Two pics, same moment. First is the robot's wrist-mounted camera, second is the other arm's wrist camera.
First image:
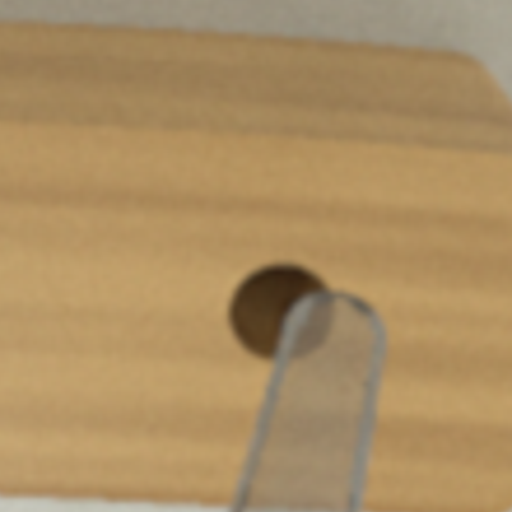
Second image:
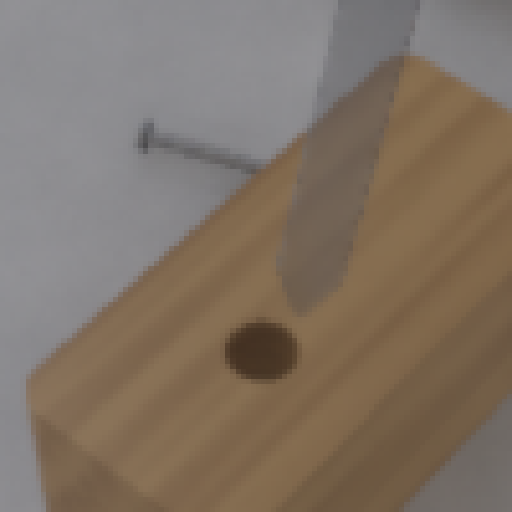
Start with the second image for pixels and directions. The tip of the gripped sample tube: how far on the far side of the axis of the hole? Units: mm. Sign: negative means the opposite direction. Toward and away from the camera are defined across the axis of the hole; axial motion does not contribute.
-7.1
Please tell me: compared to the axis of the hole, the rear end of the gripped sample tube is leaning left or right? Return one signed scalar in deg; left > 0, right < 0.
-9
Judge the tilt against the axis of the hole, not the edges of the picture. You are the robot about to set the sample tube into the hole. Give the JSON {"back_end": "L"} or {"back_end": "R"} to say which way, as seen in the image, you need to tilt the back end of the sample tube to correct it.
{"back_end": "L"}
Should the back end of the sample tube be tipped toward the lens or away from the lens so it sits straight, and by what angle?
Toward the lens, 8°
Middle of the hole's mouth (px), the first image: [281, 313]
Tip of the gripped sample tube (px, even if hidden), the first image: [341, 309]
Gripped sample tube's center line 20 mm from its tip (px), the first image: [322, 395]
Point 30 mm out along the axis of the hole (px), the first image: [317, 452]
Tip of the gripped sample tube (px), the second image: [299, 311]
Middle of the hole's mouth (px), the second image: [262, 351]
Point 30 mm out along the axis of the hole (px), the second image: [263, 209]
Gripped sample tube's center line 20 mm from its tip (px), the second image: [329, 195]
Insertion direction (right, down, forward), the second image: [-0.05, 0.53, 0.84]
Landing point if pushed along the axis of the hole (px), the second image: [296, 394]
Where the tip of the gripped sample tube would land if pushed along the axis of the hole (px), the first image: [316, 234]
